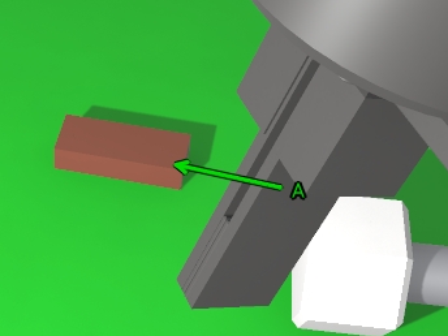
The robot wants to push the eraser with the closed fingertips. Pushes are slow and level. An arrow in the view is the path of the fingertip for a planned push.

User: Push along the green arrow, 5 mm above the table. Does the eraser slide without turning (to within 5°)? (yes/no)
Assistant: yes
